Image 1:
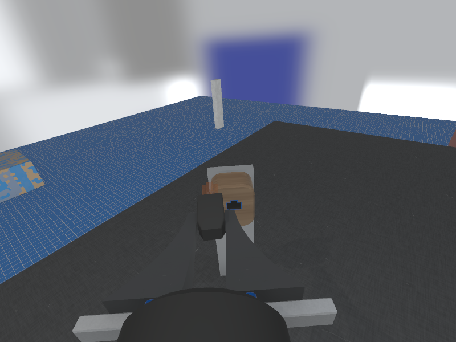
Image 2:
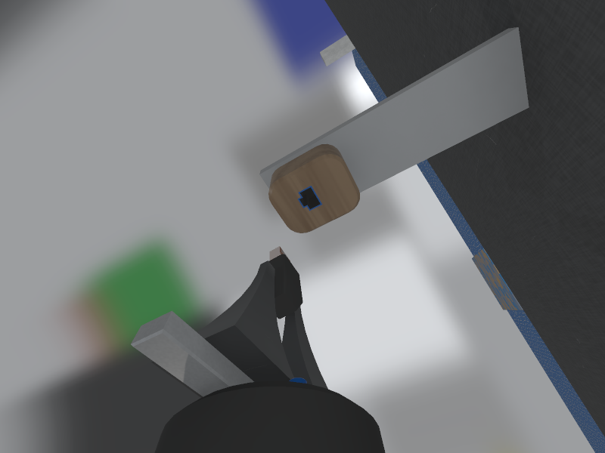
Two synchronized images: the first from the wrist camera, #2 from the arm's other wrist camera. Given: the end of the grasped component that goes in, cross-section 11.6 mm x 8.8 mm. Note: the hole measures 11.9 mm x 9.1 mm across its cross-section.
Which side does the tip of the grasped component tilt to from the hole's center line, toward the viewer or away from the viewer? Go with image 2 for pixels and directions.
away
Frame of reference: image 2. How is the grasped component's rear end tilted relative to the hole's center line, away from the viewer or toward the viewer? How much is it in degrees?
5.6 degrees toward
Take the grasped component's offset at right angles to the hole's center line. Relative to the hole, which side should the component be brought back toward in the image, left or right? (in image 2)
Right
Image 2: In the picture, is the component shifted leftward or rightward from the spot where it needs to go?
It's shifted leftward.
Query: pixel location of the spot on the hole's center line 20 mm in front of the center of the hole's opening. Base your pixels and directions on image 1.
(235, 222)
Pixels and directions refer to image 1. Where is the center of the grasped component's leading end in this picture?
(210, 187)
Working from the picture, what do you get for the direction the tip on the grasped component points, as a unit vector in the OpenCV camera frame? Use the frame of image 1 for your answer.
[-0.10, -0.58, 0.81]
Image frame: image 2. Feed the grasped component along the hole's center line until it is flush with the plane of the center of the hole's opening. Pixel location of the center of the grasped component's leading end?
(280, 243)
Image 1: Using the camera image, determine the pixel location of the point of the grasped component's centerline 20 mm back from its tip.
(211, 206)
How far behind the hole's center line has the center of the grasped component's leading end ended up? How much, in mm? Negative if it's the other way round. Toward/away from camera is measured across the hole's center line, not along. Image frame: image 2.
30.0
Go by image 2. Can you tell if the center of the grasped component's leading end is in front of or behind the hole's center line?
behind
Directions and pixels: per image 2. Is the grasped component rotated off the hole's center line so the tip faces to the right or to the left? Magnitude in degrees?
3.2 degrees left
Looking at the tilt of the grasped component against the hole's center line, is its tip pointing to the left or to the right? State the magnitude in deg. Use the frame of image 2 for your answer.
3.2 degrees left
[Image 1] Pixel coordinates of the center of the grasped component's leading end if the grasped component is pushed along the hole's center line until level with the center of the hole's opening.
(210, 178)
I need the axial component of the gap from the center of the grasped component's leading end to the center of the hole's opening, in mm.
13.2
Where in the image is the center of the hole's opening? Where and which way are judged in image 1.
(234, 205)
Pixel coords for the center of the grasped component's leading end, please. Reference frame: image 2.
(280, 255)
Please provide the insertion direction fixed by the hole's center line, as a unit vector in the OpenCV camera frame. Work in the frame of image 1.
[-0.04, -0.51, 0.86]
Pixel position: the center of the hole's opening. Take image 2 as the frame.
(310, 198)
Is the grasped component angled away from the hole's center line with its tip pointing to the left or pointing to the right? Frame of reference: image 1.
left
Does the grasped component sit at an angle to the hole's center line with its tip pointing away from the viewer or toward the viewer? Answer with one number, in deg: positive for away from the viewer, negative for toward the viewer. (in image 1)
-5.4
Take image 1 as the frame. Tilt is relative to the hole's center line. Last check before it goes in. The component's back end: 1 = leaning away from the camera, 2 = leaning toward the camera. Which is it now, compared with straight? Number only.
1
